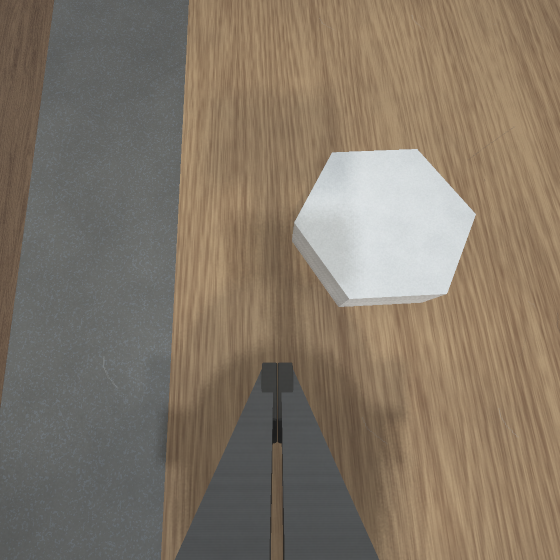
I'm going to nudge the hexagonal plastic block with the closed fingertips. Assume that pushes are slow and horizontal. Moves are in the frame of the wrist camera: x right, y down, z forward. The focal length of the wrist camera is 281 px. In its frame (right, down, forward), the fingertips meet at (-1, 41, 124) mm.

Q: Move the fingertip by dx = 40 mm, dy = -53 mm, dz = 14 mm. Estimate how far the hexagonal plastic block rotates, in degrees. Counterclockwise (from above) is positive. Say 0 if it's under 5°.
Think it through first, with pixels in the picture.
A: The push goes from (277, 372) to (358, 254).
In the picture, it goes mostly up.
The center of mass is at (377, 228).
The push's line passes through the center of mass.
Pushing up, through the center of mass, slides it with almost no turn.
Answer: 0

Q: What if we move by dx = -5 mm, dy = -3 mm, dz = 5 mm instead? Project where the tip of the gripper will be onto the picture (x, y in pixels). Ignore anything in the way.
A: (265, 362)

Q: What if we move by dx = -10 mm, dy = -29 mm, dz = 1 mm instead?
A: (254, 307)

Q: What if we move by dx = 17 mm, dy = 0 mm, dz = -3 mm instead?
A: (317, 374)

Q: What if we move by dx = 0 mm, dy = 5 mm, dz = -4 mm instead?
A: (277, 388)
